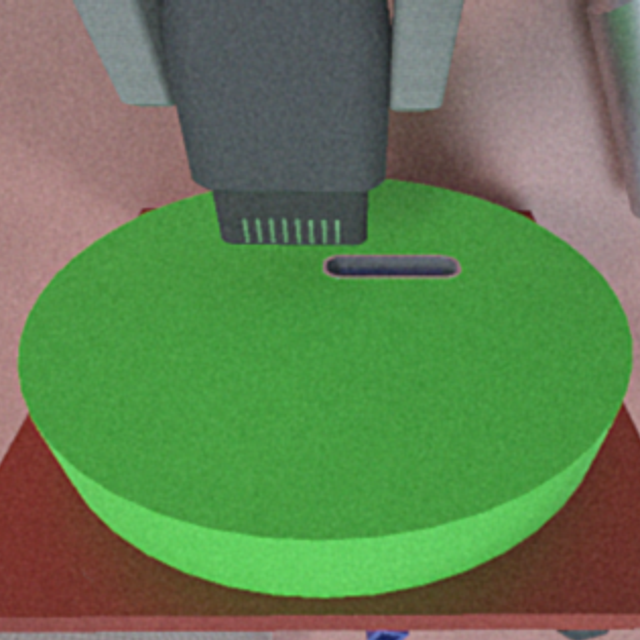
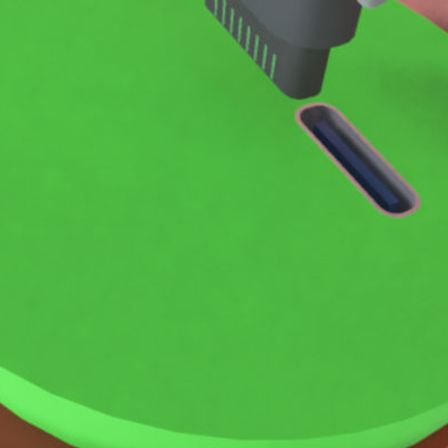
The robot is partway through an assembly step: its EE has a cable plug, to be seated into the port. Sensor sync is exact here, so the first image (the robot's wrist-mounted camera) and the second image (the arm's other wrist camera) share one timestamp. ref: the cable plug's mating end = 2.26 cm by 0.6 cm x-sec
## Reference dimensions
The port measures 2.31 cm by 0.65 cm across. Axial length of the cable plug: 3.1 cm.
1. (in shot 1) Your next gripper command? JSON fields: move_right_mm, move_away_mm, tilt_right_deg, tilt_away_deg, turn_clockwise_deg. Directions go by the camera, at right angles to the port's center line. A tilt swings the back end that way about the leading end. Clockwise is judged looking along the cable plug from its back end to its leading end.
{"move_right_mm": 16.0, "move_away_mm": 6.8, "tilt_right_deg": 0, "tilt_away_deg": 0, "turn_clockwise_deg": -1}
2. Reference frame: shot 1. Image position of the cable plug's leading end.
x=294, y=236
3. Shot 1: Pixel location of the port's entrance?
x=391, y=266
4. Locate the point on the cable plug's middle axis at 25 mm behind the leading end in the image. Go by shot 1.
x=277, y=27
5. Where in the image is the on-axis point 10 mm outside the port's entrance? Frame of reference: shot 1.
x=395, y=208
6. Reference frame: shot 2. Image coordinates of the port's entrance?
x=356, y=157
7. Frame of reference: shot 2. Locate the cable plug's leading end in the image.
x=261, y=46
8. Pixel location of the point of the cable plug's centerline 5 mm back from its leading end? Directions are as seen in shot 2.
x=266, y=10
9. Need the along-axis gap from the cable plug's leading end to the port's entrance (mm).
9 mm
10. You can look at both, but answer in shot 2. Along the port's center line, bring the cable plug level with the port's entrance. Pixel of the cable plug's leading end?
x=255, y=99
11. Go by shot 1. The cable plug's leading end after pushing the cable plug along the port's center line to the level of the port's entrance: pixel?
x=299, y=287
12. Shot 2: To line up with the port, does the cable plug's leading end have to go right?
yes
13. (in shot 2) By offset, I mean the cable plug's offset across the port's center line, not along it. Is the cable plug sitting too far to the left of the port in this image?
Yes
